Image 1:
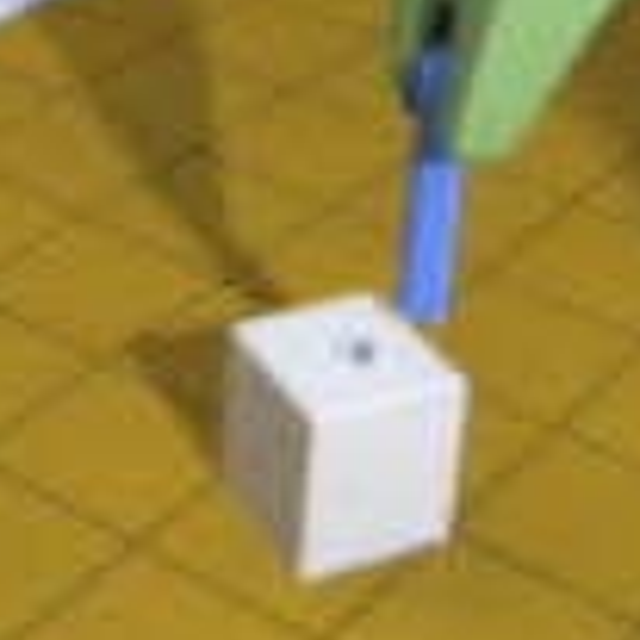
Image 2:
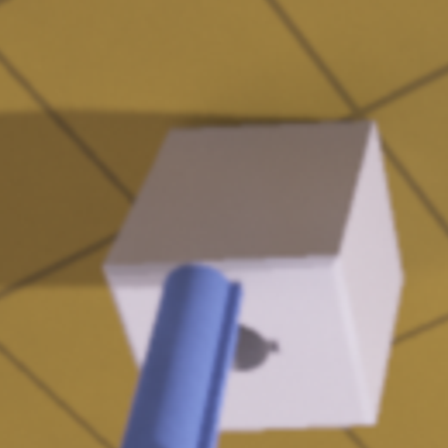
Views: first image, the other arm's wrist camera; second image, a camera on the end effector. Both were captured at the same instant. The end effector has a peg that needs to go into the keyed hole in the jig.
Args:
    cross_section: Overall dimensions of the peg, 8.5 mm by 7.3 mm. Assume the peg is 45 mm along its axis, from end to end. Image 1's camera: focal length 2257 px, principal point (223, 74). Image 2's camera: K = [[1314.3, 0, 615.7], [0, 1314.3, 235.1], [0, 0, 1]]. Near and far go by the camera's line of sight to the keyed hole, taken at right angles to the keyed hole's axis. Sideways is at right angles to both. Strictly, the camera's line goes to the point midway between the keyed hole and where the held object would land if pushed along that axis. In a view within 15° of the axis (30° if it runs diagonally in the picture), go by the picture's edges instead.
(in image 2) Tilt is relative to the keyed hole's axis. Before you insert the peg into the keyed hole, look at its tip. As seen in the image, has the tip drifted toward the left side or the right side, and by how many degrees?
The left side, 5 degrees
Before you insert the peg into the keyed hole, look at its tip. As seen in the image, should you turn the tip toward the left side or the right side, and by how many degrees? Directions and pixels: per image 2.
The right side, 5 degrees
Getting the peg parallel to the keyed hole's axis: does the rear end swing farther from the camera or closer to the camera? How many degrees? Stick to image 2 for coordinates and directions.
Closer, 1°
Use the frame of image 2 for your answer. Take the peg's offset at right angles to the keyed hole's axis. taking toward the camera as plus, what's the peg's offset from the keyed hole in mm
+10.9 mm
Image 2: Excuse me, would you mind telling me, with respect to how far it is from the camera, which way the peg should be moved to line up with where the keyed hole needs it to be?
Farther from the camera
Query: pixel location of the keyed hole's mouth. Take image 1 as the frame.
(350, 346)
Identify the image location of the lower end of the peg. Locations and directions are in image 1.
(420, 304)
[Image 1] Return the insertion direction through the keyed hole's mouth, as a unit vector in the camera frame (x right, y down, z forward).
[-0.05, 0.89, 0.46]
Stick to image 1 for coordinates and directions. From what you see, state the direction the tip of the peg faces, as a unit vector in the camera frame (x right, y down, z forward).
[-0.03, 0.84, 0.54]
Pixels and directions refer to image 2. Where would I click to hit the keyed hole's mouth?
(236, 347)
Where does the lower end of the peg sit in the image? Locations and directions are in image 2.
(198, 286)
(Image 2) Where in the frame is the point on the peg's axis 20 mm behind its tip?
(167, 422)
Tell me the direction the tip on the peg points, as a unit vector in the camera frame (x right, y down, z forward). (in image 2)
[-0.09, -0.64, 0.77]
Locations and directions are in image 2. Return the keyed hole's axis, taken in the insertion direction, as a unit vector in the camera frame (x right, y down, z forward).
[-0.01, -0.59, 0.81]
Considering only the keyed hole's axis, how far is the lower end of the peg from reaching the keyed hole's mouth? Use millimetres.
4.1 mm
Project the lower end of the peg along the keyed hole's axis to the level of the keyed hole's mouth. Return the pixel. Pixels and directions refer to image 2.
(207, 263)
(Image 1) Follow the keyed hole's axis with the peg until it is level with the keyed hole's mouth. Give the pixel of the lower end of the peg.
(418, 327)
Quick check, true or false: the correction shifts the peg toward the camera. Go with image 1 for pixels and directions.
True
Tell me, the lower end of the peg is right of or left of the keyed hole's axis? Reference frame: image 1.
Right
